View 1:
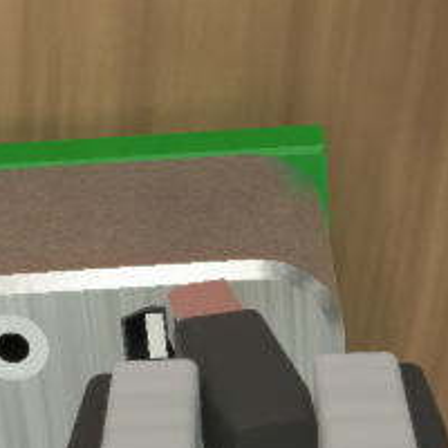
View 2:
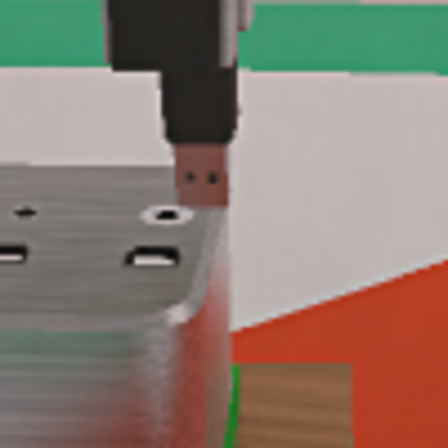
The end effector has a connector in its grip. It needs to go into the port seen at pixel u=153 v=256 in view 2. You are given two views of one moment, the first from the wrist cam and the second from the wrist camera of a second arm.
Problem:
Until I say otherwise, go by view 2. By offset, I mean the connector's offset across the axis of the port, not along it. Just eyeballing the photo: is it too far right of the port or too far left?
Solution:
It's too far right.
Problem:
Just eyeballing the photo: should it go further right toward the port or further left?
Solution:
It should go further left.
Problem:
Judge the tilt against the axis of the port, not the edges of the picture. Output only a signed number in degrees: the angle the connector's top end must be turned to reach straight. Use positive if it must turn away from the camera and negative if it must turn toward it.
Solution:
13
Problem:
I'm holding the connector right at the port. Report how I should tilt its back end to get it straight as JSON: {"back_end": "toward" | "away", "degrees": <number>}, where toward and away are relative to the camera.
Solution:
{"back_end": "away", "degrees": 13}
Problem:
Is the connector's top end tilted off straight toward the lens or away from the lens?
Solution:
Toward the lens, 13 degrees.
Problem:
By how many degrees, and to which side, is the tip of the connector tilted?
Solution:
2° to the right
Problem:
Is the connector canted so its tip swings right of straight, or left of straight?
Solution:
Right
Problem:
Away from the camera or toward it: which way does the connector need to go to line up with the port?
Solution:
away
